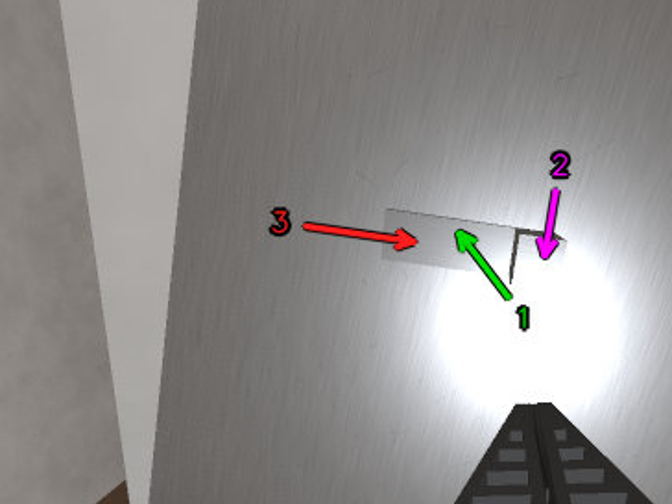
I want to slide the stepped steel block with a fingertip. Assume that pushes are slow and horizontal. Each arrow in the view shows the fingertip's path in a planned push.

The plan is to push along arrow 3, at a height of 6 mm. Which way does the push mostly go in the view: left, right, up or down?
right

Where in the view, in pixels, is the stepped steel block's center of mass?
[501, 252]

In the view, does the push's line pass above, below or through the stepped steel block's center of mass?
Through it

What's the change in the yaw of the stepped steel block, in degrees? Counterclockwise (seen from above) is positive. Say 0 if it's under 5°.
0
